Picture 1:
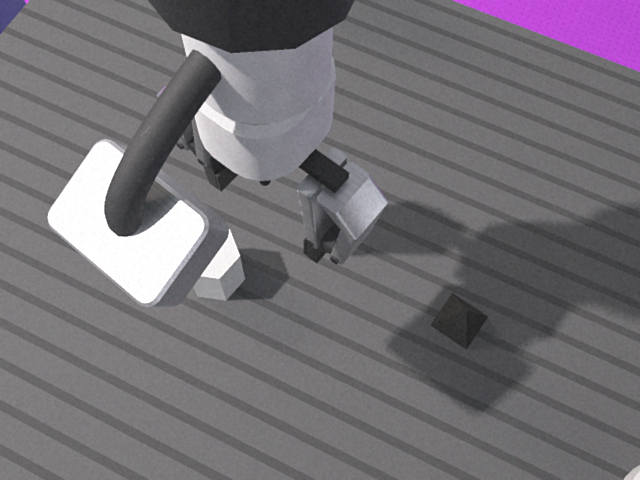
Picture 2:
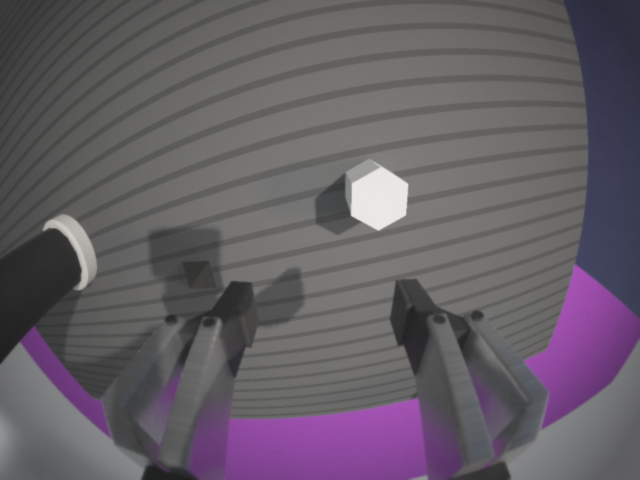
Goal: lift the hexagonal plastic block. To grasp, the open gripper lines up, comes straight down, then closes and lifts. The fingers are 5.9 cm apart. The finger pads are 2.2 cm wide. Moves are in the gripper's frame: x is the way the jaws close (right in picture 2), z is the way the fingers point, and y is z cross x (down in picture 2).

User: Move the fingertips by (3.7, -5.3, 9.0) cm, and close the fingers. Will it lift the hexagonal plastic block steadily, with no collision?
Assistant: No.
